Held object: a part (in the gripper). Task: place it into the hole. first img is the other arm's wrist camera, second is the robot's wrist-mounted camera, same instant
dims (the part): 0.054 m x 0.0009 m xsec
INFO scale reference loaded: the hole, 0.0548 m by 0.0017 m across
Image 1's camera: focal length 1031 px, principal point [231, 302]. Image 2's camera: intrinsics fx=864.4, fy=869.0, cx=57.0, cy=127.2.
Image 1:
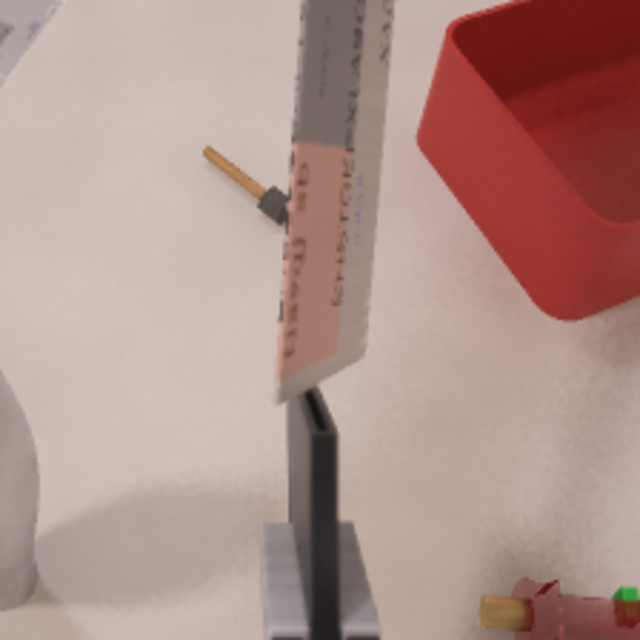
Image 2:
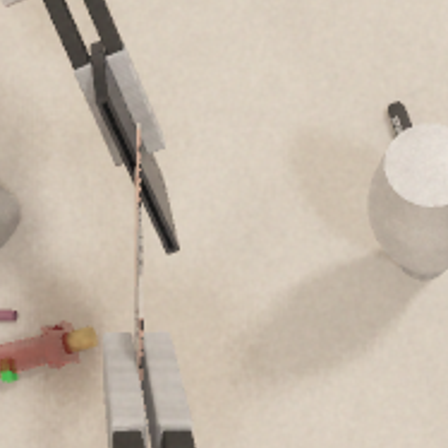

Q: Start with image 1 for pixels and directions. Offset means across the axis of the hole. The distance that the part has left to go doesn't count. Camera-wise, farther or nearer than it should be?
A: Farther
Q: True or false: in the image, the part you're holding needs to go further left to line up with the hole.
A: True
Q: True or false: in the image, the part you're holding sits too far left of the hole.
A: False
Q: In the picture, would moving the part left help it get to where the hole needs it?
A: Yes
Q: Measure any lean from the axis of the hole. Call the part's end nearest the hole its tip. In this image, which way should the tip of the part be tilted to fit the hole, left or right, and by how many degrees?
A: Right, 5 degrees
